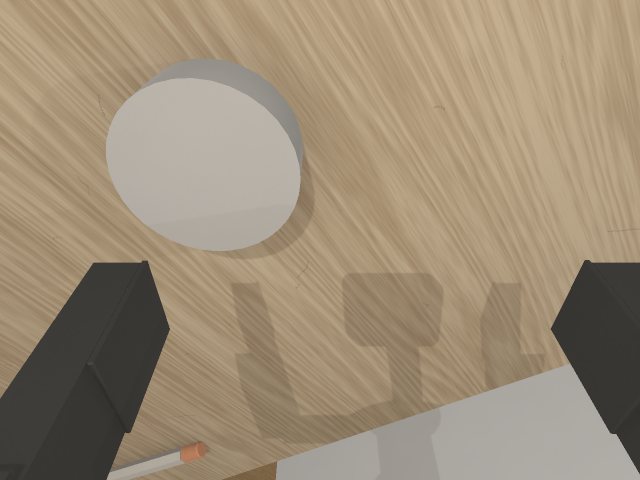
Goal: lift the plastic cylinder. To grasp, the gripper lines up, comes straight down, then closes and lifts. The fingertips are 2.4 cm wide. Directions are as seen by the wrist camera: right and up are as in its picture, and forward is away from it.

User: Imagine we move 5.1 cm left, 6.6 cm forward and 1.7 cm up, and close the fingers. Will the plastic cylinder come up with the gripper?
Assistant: No.

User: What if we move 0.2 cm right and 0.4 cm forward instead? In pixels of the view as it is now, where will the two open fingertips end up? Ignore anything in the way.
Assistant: (173, 294) and (565, 294)

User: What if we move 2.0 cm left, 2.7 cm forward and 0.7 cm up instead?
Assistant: (130, 263) and (451, 263)

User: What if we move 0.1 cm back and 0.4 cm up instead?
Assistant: (158, 280) and (567, 280)

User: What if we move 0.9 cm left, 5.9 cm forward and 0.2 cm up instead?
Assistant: (194, 271) and (452, 271)
